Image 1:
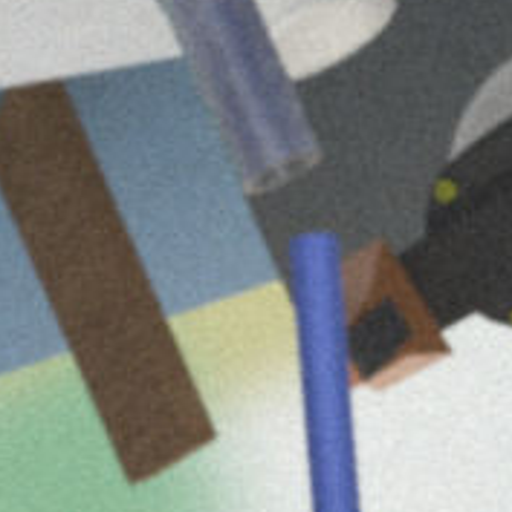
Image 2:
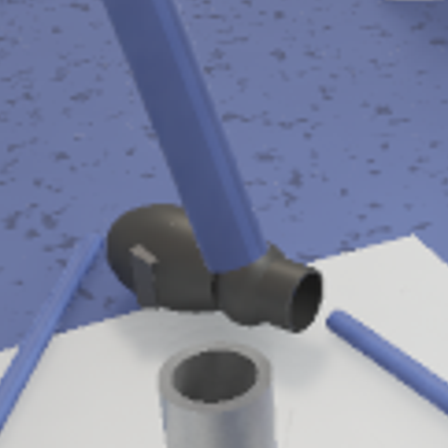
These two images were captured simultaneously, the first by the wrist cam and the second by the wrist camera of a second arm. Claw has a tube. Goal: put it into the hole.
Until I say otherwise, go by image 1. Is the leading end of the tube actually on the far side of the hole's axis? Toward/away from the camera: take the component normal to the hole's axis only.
no

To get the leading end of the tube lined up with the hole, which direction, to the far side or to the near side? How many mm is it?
6.7 mm to the far side

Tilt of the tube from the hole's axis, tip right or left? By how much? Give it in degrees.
19° right
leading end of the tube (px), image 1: (313, 239)
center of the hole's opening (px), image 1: (282, 172)
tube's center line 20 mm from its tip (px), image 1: (324, 368)
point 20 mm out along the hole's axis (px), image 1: (332, 287)
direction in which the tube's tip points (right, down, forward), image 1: [-0.08, -1.00, -0.02]
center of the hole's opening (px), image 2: (214, 375)
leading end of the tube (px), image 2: (237, 257)
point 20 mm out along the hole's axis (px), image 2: (200, 230)
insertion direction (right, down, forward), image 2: [0.09, 0.75, 0.66]
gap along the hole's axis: 13.0 mm
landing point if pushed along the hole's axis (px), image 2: (244, 346)
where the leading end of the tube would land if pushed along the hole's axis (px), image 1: (279, 161)
